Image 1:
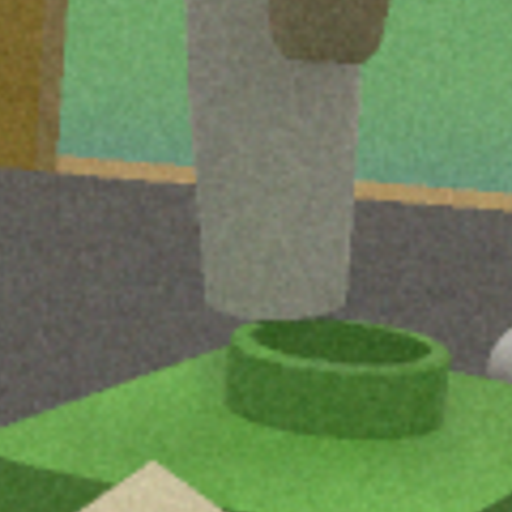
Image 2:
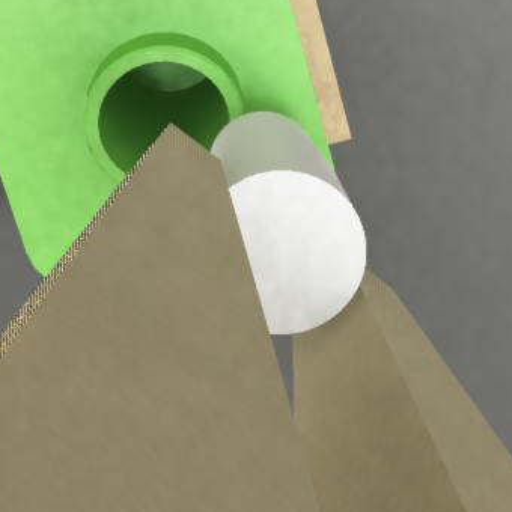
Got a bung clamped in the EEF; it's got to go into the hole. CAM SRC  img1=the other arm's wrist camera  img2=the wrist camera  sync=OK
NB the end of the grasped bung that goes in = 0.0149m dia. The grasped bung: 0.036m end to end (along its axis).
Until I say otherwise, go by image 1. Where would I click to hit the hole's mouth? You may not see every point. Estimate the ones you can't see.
[340, 342]
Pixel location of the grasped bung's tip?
[276, 298]
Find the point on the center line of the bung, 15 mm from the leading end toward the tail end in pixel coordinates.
[275, 134]
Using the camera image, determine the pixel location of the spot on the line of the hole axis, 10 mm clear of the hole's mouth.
[351, 227]
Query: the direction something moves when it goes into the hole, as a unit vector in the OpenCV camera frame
[-0.09, 0.96, 0.27]
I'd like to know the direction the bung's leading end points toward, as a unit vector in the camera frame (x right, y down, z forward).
[0.00, 0.93, 0.36]
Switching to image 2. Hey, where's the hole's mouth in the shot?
[164, 124]
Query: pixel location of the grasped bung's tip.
[262, 163]
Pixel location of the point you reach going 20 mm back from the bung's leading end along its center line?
[271, 208]
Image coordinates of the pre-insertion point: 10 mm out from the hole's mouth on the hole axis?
[162, 154]
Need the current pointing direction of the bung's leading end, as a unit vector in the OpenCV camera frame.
[0.01, -0.17, 0.98]
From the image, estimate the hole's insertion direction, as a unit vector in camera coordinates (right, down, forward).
[0.01, -0.31, 0.95]
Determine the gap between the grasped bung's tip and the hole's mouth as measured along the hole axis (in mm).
1.0
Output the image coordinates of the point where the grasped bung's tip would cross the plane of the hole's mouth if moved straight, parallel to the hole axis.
[262, 160]
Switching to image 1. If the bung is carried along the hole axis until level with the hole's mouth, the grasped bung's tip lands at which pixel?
[275, 309]
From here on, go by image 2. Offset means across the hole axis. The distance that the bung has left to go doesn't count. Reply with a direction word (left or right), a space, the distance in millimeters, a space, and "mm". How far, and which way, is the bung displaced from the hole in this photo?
right 11.4 mm
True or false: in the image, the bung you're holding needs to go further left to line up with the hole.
True
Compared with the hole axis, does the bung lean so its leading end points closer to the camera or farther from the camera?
Farther
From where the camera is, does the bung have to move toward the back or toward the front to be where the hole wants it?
front
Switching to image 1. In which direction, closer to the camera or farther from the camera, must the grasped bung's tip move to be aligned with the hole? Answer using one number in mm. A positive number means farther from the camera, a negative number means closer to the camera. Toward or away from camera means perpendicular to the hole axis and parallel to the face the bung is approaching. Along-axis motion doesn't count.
-10.9
